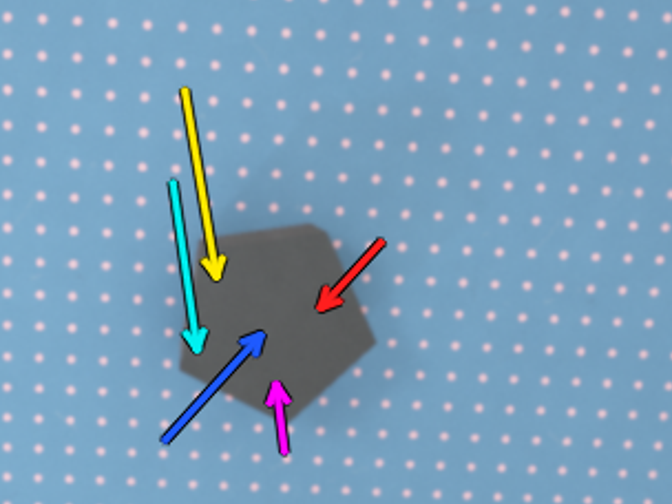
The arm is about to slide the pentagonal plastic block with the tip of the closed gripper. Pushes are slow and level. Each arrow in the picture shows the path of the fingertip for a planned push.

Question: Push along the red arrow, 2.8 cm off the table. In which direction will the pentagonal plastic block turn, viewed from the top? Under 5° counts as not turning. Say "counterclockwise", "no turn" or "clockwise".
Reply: clockwise
